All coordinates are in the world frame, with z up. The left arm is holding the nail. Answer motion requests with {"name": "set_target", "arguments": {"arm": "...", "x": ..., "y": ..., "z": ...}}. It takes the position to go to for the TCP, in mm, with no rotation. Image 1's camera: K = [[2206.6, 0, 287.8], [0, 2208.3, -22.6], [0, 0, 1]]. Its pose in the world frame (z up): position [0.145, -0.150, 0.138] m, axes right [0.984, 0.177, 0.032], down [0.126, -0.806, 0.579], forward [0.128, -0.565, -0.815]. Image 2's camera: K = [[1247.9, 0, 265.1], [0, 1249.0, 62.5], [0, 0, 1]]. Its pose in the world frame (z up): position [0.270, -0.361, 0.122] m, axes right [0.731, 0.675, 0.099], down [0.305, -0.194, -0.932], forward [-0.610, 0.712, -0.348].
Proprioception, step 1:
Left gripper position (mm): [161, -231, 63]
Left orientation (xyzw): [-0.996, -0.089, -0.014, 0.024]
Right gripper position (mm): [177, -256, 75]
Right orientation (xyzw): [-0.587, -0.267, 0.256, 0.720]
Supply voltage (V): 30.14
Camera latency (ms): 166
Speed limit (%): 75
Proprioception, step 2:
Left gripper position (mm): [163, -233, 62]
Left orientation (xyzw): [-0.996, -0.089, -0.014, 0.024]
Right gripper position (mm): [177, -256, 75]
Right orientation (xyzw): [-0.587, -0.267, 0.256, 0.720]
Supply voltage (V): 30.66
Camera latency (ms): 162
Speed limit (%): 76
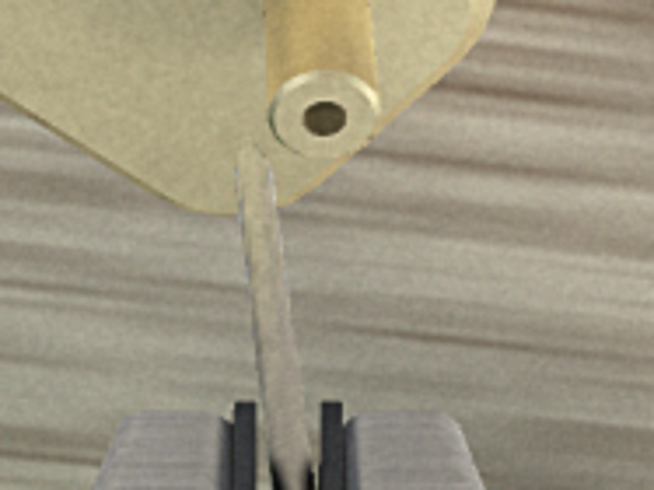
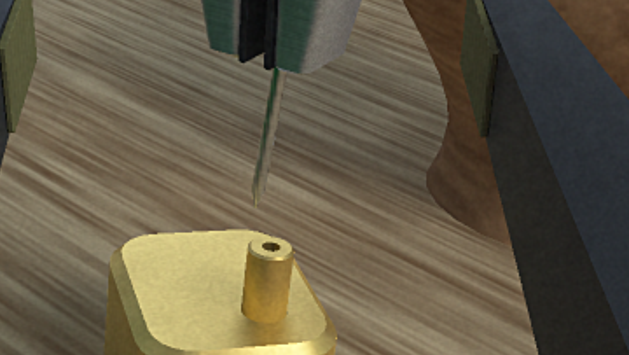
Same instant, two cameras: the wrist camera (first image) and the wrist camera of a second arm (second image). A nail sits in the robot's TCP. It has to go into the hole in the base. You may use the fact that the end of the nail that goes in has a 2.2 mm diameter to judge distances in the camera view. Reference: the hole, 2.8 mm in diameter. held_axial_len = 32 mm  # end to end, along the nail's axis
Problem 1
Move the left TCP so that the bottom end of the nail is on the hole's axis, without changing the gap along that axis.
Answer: {"name": "set_target", "arguments": {"arm": "left", "x": 168, "y": -234, "z": 62}}

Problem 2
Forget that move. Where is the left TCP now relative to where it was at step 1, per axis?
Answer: [2, -2, -1]
